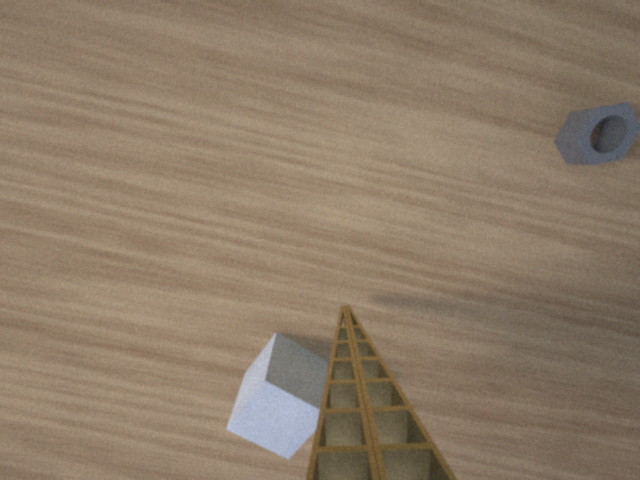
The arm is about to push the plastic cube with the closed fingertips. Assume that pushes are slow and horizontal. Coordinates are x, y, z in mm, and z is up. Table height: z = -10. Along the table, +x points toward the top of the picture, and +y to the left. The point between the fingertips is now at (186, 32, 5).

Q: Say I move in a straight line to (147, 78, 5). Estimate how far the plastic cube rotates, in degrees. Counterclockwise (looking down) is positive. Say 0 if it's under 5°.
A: 33

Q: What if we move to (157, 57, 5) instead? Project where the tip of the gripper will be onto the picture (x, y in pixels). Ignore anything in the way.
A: (300, 352)

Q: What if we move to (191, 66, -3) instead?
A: (286, 293)
